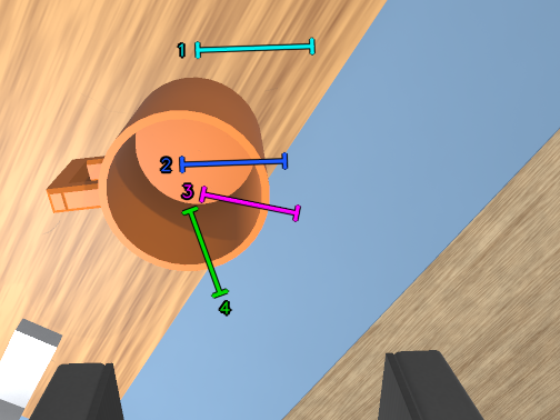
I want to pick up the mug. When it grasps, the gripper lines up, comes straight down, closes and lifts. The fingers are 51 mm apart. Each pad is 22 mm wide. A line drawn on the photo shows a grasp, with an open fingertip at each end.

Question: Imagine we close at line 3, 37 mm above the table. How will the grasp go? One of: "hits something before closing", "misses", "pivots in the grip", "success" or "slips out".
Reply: success
